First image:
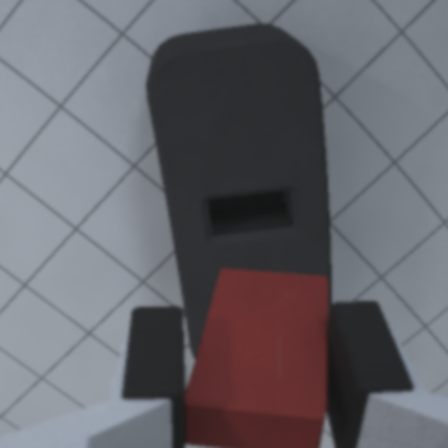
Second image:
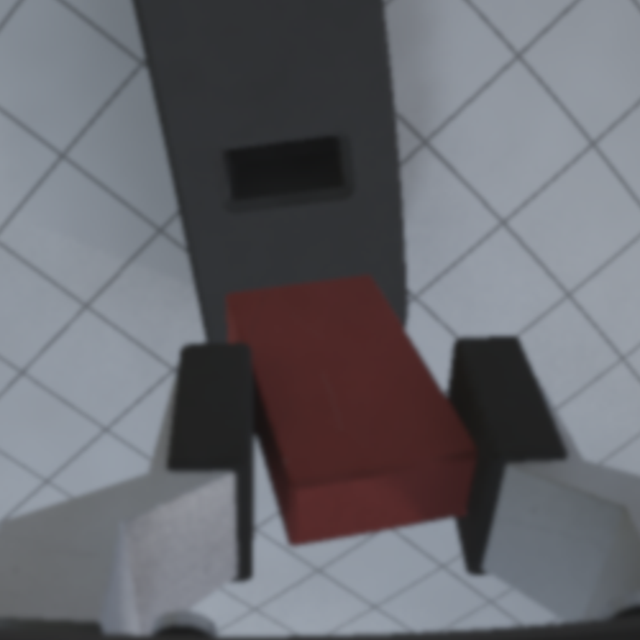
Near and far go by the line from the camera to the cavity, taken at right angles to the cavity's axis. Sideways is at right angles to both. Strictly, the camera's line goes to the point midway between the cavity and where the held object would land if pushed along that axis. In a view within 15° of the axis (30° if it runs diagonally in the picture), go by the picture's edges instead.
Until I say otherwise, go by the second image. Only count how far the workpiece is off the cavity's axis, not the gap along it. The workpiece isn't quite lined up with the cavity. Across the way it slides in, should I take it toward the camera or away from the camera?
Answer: toward
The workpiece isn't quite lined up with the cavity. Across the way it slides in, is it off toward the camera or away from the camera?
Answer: away
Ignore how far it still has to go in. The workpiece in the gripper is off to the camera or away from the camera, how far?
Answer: Away from the camera, 2.5 mm.
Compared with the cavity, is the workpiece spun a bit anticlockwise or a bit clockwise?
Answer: clockwise
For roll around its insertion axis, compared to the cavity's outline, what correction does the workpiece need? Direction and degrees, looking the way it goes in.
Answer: Counterclockwise 6°
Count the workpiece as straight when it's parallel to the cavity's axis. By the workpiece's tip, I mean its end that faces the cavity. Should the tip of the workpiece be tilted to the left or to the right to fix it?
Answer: The tip should be tilted to the right.
